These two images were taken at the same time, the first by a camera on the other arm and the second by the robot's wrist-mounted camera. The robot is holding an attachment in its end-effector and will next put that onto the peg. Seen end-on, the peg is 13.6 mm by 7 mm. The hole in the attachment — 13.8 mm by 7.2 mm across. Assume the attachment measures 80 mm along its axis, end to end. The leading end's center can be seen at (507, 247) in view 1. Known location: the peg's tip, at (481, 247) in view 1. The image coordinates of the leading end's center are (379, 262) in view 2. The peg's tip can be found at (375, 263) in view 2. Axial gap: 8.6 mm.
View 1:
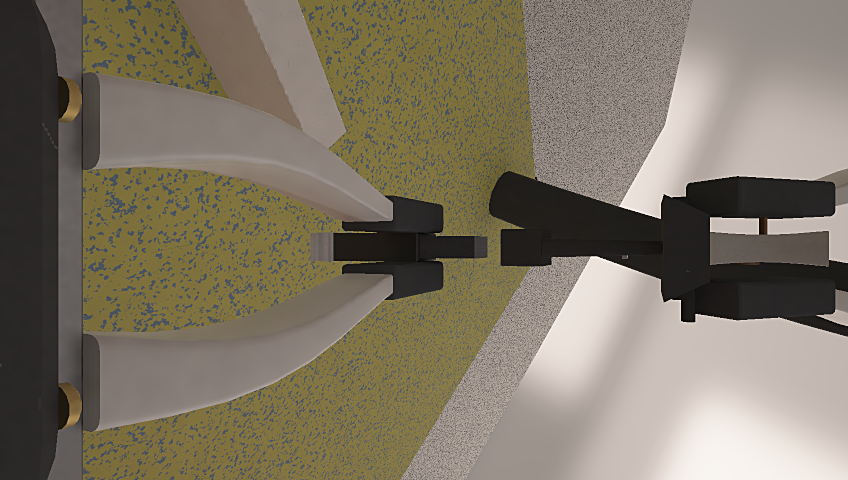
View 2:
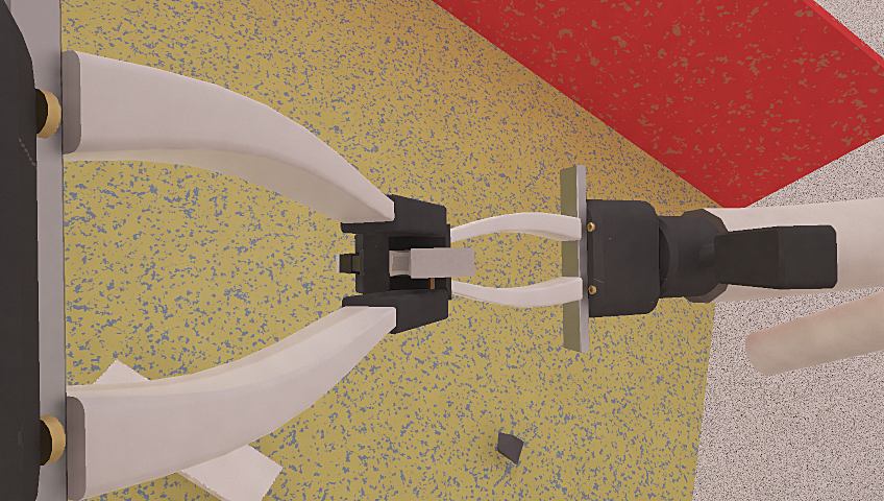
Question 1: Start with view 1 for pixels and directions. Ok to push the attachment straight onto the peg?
Yes. It's lined up and straight, so push it straight on.

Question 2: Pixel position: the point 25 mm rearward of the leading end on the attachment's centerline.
(590, 247)

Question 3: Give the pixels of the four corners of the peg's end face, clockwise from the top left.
(474, 236), (487, 236), (487, 257), (474, 258)

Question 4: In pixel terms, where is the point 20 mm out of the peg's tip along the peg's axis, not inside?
(543, 247)

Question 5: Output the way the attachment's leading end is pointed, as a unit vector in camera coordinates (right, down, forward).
[-0.92, 0.00, 0.39]

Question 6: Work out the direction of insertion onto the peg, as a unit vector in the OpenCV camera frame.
[-0.92, 0.00, 0.39]

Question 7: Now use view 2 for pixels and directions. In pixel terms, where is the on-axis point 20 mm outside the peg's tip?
(386, 263)

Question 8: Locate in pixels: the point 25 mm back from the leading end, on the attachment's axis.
(394, 262)

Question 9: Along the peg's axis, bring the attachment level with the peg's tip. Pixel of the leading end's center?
(375, 263)

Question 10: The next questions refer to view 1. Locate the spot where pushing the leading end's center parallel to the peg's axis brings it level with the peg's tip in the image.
(481, 247)

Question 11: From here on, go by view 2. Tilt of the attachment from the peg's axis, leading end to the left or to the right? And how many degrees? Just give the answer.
0.1° left
